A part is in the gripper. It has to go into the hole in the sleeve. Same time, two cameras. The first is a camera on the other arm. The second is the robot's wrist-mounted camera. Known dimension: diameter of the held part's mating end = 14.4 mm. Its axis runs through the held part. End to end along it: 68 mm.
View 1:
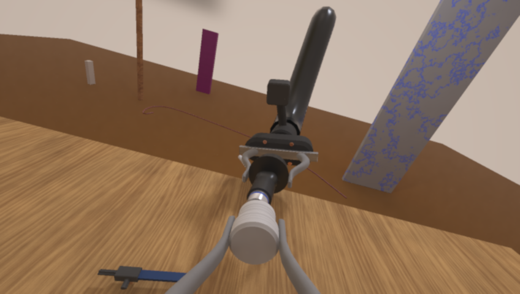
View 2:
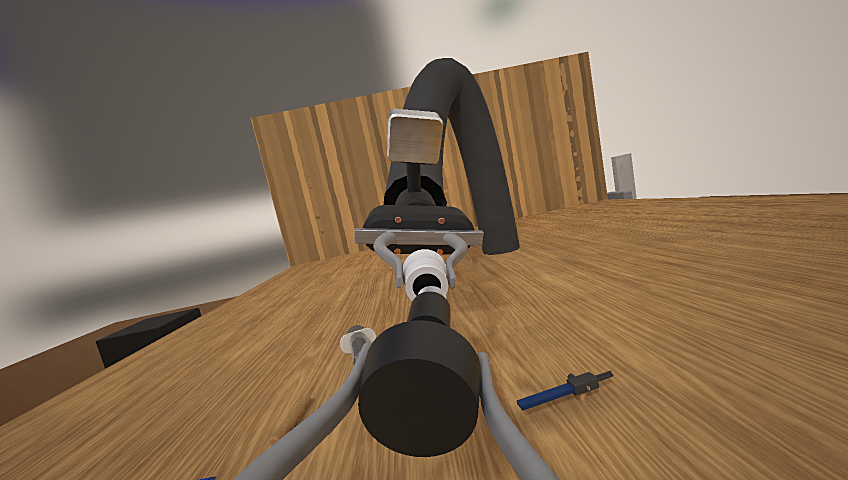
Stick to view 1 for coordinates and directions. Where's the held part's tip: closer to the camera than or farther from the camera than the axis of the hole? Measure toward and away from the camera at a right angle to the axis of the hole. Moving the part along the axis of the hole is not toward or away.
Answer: Farther
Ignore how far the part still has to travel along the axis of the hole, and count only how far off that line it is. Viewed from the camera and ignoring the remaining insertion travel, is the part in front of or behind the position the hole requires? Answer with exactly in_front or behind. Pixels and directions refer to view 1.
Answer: behind
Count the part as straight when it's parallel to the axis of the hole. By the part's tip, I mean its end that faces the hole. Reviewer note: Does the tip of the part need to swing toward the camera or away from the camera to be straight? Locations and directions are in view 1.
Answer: The tip needs to swing 2° toward the camera.
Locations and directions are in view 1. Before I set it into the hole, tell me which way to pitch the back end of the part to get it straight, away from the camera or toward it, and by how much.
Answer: Away from the camera by 2°
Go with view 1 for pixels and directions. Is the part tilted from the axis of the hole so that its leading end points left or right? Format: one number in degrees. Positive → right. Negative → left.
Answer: -8
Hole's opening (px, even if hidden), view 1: (257, 216)
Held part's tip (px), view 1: (255, 207)
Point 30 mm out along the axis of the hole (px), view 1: (259, 192)
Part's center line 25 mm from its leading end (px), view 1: (262, 189)
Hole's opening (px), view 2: (426, 286)
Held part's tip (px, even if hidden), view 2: (431, 299)
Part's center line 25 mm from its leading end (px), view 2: (428, 326)
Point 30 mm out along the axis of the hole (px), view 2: (431, 317)
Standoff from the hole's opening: 11.2 mm
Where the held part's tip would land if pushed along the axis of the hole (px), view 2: (430, 288)
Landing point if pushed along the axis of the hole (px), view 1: (254, 217)
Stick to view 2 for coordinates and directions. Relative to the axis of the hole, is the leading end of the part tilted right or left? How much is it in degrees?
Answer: 8° right
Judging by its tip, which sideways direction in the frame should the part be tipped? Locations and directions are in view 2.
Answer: Left
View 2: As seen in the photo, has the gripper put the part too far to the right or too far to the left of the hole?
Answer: It has put it too far to the right.
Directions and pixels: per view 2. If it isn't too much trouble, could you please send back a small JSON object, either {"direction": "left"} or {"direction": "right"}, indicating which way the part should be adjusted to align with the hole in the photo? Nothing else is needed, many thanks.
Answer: {"direction": "left"}
